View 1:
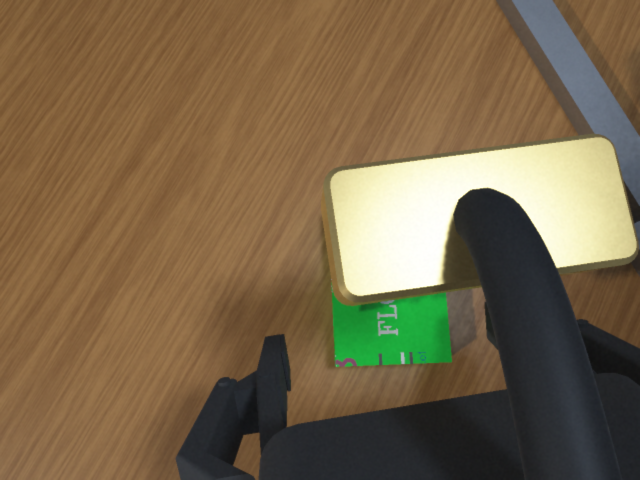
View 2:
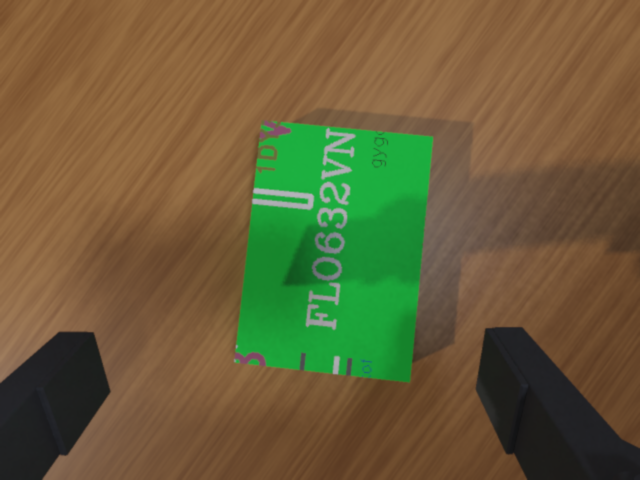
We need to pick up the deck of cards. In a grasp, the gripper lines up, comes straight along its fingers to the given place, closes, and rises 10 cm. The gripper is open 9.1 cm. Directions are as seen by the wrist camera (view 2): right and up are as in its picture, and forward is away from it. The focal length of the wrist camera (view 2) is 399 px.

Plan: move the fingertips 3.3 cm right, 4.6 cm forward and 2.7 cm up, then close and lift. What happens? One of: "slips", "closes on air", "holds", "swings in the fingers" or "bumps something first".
bumps something first

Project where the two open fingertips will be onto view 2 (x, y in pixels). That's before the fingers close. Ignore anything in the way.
(264, 247) and (521, 243)

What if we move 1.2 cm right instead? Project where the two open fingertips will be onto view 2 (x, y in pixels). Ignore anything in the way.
(154, 362) and (531, 359)

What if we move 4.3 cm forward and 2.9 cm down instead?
(169, 407) and (429, 406)

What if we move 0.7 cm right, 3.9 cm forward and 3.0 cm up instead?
(184, 238) and (453, 234)

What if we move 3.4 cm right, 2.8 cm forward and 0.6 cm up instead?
(260, 314) and (554, 311)

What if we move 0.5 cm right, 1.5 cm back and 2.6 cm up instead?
(89, 258) and (534, 252)

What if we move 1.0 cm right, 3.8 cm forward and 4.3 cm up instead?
(192, 201) and (462, 196)

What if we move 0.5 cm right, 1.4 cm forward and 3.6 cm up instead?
(146, 217) and (476, 212)
